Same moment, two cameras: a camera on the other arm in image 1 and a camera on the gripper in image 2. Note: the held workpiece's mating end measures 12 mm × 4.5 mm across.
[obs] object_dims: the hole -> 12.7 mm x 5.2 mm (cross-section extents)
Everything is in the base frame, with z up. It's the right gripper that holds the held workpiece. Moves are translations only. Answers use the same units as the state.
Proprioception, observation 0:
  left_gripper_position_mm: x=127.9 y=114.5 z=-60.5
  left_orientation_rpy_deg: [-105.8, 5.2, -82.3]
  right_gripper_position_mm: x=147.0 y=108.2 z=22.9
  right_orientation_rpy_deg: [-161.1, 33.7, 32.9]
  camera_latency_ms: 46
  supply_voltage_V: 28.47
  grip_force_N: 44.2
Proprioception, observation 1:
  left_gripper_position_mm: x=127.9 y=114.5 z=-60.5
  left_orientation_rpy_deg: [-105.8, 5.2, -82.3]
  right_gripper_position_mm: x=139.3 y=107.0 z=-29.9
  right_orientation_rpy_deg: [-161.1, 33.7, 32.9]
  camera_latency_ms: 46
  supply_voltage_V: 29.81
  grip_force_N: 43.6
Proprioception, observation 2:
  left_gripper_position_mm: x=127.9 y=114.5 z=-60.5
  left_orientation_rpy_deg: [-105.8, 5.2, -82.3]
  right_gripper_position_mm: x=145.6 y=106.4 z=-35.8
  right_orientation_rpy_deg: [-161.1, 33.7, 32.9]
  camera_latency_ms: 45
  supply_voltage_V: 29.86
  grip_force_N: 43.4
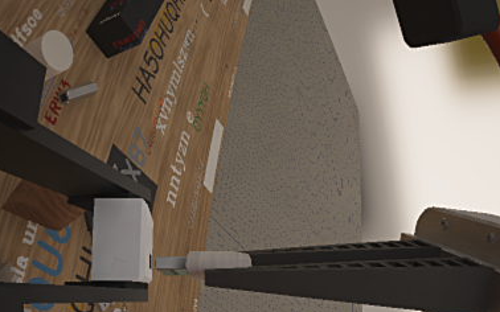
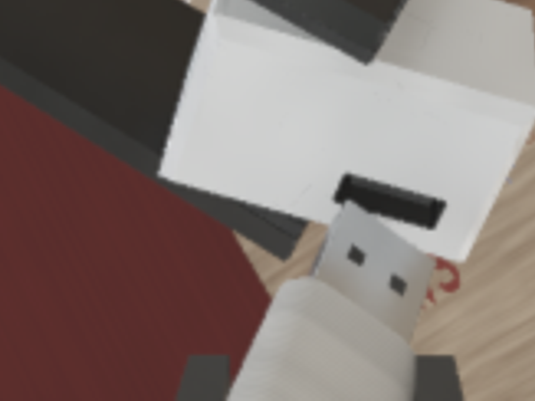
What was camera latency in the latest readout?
45 ms
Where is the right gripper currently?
x=145.6 y=106.4 z=-35.8
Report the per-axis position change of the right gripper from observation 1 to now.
x=6.3 y=-0.6 z=-5.9
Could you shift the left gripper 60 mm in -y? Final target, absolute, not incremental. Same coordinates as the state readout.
x=127.9 y=54.5 z=-60.5
